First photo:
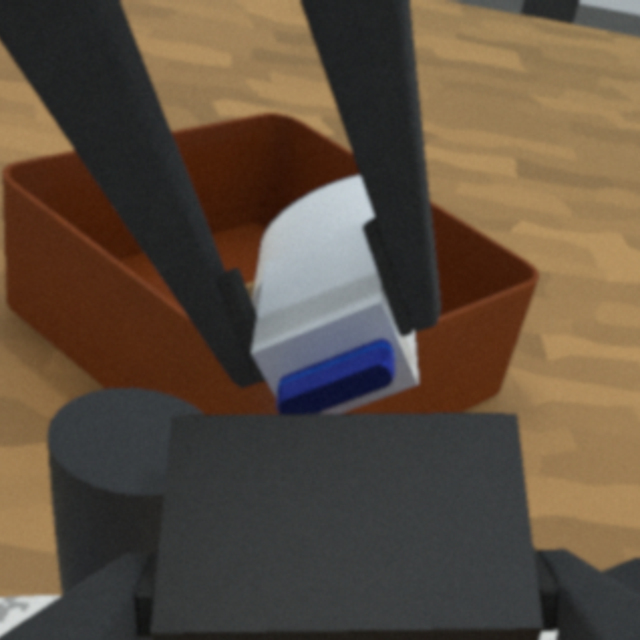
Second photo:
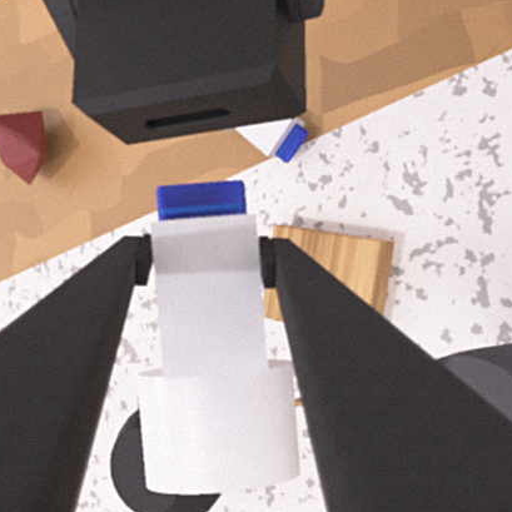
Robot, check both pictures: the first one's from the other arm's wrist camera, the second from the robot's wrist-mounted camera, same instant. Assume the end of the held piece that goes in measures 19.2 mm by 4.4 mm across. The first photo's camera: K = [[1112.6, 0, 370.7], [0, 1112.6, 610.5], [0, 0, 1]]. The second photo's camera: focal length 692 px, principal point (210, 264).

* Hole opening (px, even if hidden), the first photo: (354, 459)
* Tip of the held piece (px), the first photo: (334, 393)
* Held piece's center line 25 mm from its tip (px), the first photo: (337, 316)
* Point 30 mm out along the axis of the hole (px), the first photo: (351, 311)
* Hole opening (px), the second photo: (186, 120)
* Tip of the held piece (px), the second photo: (200, 183)
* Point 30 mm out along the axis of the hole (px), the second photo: (183, 254)
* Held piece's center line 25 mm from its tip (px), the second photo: (209, 299)
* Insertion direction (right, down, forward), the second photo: [0.01, -0.98, 0.22]
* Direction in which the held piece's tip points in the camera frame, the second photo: [-0.08, -1.00, -0.05]
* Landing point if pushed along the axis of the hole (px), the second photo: (201, 121)
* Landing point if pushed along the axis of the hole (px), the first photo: (335, 467)
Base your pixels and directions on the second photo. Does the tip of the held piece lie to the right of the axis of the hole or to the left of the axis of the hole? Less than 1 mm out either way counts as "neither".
Right
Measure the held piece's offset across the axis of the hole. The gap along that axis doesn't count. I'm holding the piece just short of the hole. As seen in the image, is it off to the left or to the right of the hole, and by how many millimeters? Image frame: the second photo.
To the right, 3.2 mm
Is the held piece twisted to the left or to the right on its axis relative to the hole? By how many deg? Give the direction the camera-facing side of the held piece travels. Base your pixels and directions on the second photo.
23 degrees right
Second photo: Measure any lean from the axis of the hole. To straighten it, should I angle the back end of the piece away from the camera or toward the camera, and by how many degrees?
Toward the camera, 16 degrees
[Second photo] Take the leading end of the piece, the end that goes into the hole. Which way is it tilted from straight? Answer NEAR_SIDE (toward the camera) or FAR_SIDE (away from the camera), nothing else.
NEAR_SIDE
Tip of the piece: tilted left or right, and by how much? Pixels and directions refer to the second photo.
Left by 6°
